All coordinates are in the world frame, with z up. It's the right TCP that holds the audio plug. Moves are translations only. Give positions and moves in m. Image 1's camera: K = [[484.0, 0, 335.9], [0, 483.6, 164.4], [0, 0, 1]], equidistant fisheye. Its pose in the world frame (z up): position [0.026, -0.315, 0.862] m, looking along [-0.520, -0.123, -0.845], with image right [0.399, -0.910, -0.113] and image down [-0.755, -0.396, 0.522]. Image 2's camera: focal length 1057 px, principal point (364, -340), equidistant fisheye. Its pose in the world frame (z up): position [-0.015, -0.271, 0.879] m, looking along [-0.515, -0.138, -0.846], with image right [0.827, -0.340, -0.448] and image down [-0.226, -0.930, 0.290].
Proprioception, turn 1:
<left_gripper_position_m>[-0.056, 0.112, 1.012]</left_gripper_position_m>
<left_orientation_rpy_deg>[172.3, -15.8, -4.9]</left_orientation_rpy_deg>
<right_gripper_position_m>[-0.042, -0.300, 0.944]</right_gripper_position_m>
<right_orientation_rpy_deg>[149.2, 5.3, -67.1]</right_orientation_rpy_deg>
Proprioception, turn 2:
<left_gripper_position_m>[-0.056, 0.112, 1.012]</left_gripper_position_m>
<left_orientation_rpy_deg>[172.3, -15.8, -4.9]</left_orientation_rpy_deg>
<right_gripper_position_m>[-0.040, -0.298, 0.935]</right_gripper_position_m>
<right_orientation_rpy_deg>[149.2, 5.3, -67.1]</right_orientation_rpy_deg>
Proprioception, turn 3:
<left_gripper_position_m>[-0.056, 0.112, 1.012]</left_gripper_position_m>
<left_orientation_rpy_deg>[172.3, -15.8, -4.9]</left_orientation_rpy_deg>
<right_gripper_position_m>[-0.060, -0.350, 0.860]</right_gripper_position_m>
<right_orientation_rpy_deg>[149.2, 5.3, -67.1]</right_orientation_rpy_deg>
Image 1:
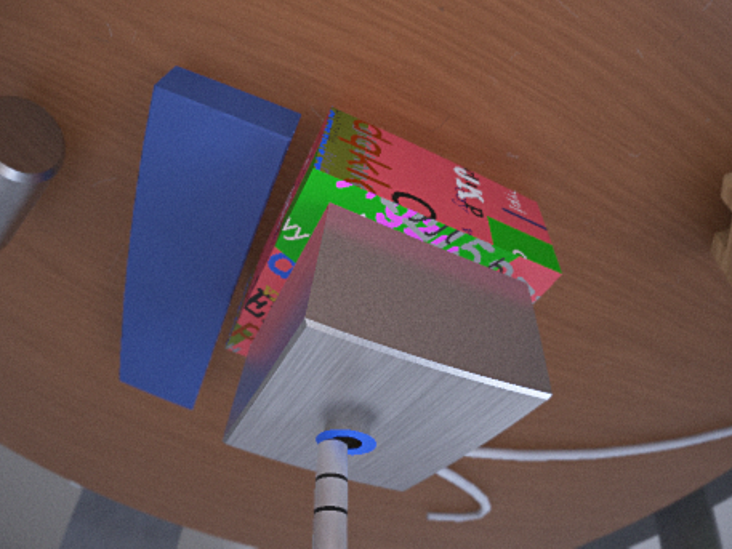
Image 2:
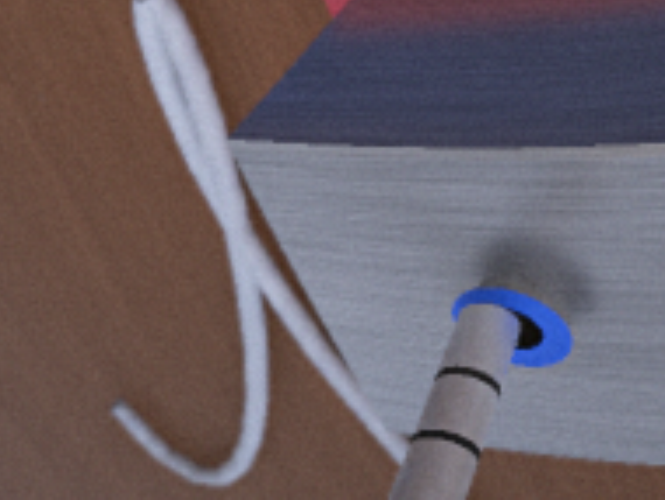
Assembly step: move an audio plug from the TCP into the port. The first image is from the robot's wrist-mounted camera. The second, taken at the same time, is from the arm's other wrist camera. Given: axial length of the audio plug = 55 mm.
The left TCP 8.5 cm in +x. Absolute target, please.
[0.029, 0.112, 1.012]
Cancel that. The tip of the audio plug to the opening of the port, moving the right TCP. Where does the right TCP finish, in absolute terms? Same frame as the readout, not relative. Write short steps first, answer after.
Now at [-0.060, -0.350, 0.860]
Move by [0.001, -0.002, 0.000]
x: -0.060 + 0.001 = -0.059
y: -0.350 - 0.002 = -0.352
z: 0.860 + 0.000 = 0.860
Final answer: [-0.059, -0.352, 0.860]
